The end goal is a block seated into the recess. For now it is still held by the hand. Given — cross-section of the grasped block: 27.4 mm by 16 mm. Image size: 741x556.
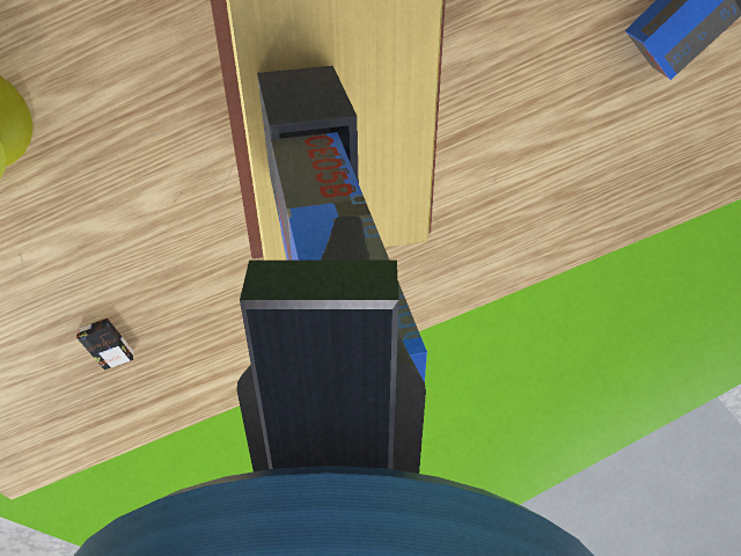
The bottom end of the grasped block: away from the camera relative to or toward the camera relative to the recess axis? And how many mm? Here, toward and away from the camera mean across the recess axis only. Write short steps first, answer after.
Tip at (308, 185), recess at (318, 180)
Gap along the axis ≈ 2.2 mm
Pushed straight in, it lands at (306, 180)
Its miss has a component of 2.6 px toward the camera
Scale that way ≈ 3.39 px/mm
Offset = 2.6 / 3.39 = 0.8 mm
Final answer: toward, 0.8 mm
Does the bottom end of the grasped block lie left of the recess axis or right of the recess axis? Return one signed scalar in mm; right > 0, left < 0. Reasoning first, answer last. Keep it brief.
Tip at (308, 185), recess at (318, 180)
Gap along the axis ≈ 2.2 mm
Pushed straight in, it lands at (306, 180)
Its miss has a component of 11.0 px left
Scale that way ≈ 3.93 px/mm
Offset = 11.0 / 3.93 = 2.8 mm
Final answer: -2.8
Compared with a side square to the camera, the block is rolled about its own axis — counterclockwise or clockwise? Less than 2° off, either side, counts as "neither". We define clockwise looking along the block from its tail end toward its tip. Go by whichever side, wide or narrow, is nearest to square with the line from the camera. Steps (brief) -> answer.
Across its tip, its midline runs from (276, 188) to (339, 181)
Square to the camera, that would run from (277, 193) to (338, 176)
So it's rolled about 10° clockwise
Final answer: clockwise
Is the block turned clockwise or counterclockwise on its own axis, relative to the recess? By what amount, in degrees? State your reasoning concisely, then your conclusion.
Across its tip, its midline runs from (276, 188) to (339, 181)
Matched to the recess, that would run from (276, 189) to (339, 181)
So it's rolled about 0°
Final answer: 0°
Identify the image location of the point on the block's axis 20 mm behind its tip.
(321, 230)
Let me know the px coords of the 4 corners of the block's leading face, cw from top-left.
(270, 139), (337, 132), (340, 225), (281, 233)
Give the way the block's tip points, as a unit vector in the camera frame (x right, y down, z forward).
[-0.22, -0.62, 0.75]
